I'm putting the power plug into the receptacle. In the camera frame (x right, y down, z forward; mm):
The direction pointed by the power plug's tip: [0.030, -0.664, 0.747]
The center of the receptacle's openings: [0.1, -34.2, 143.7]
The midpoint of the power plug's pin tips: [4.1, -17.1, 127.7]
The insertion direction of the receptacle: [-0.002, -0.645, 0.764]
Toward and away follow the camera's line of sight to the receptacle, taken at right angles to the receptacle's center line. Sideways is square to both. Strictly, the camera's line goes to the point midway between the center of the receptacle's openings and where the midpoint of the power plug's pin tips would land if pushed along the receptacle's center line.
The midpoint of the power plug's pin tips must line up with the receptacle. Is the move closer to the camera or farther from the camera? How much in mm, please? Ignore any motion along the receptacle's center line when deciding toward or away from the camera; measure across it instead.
Closer, 2.8 mm

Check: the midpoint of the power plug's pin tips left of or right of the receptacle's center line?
Right

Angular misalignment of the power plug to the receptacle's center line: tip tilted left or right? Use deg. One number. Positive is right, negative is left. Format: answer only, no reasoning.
2

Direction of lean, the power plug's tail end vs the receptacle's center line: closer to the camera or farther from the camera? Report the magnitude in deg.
Farther, 1°
